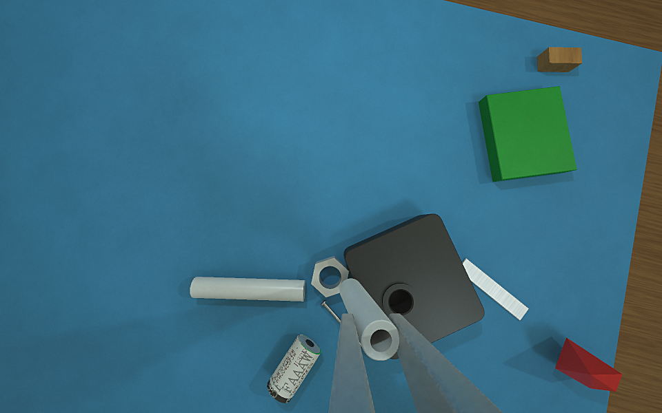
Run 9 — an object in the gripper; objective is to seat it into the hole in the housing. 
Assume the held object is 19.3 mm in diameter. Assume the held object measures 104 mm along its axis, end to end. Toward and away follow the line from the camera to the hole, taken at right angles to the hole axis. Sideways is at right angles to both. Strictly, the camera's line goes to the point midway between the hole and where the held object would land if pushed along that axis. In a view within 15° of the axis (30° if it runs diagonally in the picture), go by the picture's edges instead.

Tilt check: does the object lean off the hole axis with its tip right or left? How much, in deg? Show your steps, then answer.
Tip at x=350, y=289
50 mm back along its center line: x=361, y=307
If it were straight, that would be at x=355, y=307
The difference has a component of 5.1 px right
At about 1.49 px/mm, that's 5.1 / 1.49 = 3.4 mm
Its tail end leans asin(3.4 / 50) = 4° that way, so its tip points left
=> Left, 4°
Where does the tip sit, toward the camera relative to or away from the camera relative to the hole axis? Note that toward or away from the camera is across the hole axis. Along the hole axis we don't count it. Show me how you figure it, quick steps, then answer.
Tip at x=350, y=289, hole at x=401, y=302
Gap along the axis ≈ 2.0 mm
Pushed straight in, it lands at x=350, y=289
Its miss has a component of 37.1 px toward the camera
Scale that way ≈ 1.19 px/mm
Offset = 37.1 / 1.19 = 31.2 mm
=> Toward
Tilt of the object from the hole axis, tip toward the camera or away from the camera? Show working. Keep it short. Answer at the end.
If it were straight, the object would be seen about 13° from end-on
It's seen about 15° from end-on
Its tail end leans 15 - 13 = 2° away from the camera, so its tip points toward the camera
=> Toward
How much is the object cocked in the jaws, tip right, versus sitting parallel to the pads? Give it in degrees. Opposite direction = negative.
-5
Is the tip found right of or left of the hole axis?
Left
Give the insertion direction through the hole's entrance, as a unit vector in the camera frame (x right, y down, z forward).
[0.00, 0.08, 1.00]
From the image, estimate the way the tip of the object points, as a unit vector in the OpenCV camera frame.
[-0.09, 0.08, 0.99]
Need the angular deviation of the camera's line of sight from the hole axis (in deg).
20°
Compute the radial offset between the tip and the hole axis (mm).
44.5 mm
